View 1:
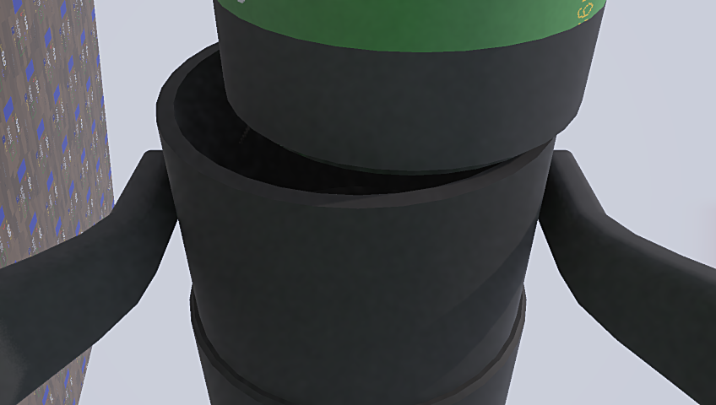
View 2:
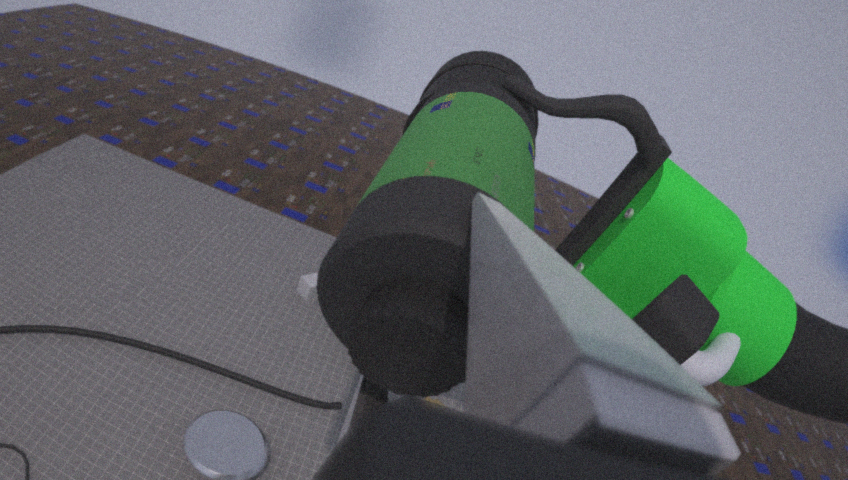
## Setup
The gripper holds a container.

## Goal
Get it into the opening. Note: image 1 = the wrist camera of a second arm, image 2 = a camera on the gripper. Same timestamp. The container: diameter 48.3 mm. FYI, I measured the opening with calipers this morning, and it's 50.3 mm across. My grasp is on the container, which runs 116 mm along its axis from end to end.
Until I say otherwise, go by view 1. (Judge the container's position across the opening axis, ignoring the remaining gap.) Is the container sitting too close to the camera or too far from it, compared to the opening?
Too far

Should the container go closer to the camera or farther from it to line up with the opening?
Closer

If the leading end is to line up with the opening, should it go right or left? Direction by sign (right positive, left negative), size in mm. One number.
-6.0

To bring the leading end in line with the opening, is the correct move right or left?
Left

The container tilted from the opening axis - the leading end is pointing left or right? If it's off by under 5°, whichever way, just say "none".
none

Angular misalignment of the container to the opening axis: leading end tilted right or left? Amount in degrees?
0°

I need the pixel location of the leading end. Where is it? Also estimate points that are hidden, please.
x=401, y=84

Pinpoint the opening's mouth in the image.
x=357, y=87

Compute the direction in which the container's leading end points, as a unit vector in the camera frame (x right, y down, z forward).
[0.00, 0.79, 0.61]

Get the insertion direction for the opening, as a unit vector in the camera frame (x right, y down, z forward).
[0.00, 0.79, 0.61]

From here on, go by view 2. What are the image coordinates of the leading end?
x=473, y=139

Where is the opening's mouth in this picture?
x=467, y=151

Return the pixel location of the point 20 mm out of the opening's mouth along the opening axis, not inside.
x=460, y=172

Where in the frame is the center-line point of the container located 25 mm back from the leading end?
x=465, y=165

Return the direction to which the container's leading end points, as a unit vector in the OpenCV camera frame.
[0.20, -0.55, 0.81]

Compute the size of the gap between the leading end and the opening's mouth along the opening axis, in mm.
0.2

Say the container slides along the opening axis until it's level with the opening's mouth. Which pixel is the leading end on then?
x=473, y=139

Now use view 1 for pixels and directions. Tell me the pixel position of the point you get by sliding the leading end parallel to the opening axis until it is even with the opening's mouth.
x=401, y=85
